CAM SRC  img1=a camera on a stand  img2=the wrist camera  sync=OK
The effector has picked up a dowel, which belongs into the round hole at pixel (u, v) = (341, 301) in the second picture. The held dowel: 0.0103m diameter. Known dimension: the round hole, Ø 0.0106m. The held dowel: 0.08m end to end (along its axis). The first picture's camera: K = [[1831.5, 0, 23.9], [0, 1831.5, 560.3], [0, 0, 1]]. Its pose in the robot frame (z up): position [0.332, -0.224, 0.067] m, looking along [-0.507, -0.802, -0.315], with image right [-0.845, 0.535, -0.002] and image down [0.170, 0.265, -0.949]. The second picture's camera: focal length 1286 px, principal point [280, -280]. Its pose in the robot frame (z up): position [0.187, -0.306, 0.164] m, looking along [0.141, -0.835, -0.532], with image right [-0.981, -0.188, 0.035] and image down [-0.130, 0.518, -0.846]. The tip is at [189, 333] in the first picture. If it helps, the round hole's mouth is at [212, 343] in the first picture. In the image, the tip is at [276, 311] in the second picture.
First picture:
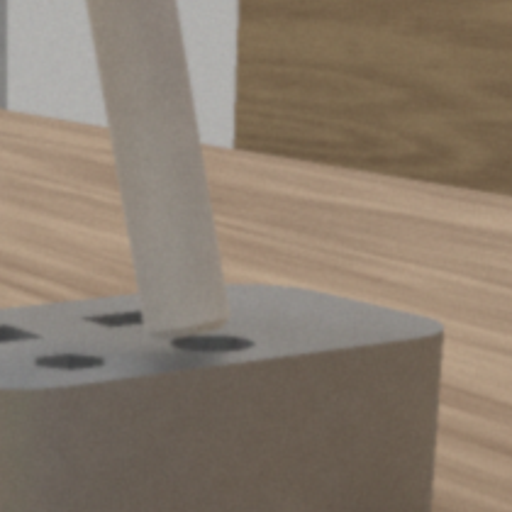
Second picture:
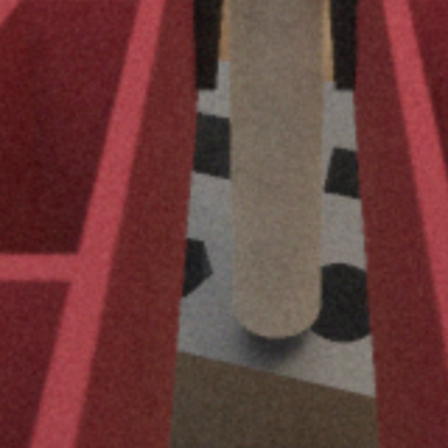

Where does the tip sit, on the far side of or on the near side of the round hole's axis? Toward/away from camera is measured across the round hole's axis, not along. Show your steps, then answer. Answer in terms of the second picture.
The second picture: tip at [276, 311], round hole at [341, 301]
The first picture: tip at [189, 333], round hole at [212, 343]
Let g be the gap along the axis, d the offset away from the second picture's camera, and s the offset to the right in the second picture
s ≈ -7.6 mm
In the second picture it looks -2.0 mm out along the axis: 0.56 g + 0.83 d + 0.03 s = -2.0
In the first picture it looks 1.1 mm out along the axis: 0.98 g + 0.14 d + 0.14 s = 1.1
Solving: g = 2.8 mm, d = -4.0 mm
So: near side
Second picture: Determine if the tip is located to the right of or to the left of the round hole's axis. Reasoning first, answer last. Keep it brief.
Tip at [276, 311], round hole at [341, 301]
Gap along the axis ≈ 2.8 mm
Pushed straight in, it lands at [275, 325]
Its miss has a component of 63.3 px left
Scale that way ≈ 8.33 px/mm
Offset = 63.3 / 8.33 = 7.6 mm
So: left
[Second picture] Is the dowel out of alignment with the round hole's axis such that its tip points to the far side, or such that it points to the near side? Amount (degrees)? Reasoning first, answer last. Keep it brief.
If it were straight, the dowel would be seen about 33° from end-on
It's seen about 47° from end-on
Its back end leans 47 - 33 = 14° to the far side, so its tip points to the near side
So: near side, 14°
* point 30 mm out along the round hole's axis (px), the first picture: [219, 94]
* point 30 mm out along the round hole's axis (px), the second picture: [357, 135]
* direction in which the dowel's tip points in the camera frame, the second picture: [0.00, 0.95, 0.32]
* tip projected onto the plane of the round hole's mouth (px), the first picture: [188, 356]
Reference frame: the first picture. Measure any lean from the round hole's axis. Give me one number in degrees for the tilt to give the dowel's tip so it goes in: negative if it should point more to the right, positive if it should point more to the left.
+12°
